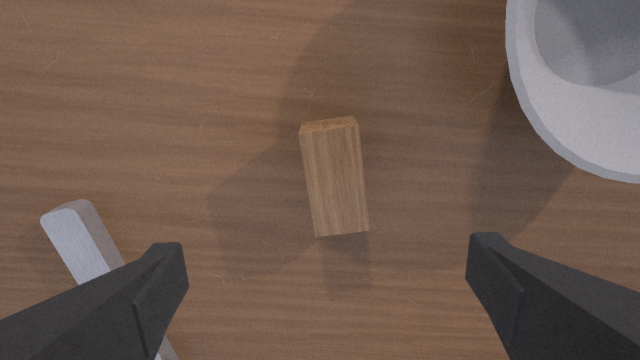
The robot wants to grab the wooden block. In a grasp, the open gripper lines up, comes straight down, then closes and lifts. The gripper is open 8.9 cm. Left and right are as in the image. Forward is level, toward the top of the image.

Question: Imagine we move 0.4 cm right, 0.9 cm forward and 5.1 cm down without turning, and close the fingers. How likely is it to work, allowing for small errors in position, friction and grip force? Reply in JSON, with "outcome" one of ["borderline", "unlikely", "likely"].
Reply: {"outcome": "borderline"}
